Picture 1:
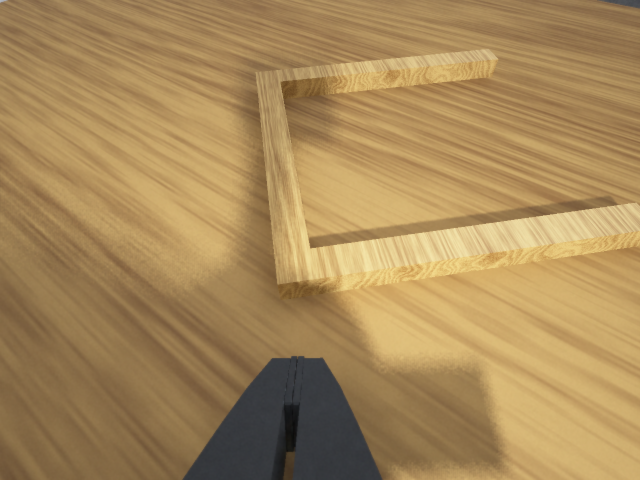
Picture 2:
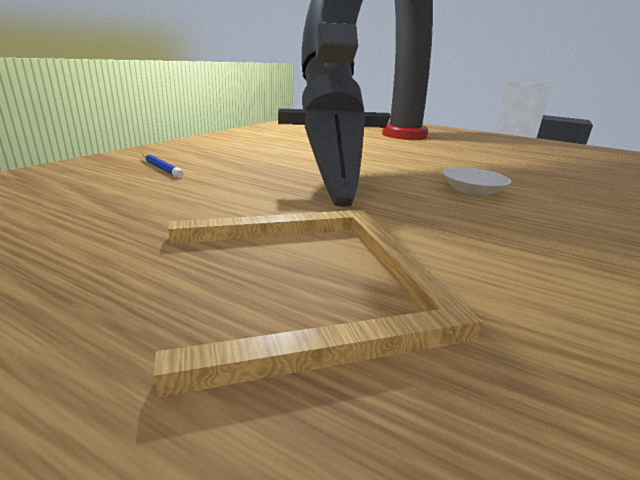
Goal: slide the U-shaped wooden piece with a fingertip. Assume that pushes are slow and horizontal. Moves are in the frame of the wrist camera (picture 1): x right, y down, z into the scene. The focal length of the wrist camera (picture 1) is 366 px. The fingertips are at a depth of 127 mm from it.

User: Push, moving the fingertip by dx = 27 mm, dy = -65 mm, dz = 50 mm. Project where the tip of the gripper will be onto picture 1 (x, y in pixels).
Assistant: (359, 203)

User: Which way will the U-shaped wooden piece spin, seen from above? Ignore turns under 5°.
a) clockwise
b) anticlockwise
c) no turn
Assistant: c

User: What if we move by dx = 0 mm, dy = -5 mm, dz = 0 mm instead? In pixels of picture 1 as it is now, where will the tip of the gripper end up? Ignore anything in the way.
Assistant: (298, 362)

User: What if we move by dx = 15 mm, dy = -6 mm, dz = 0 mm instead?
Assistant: (342, 361)
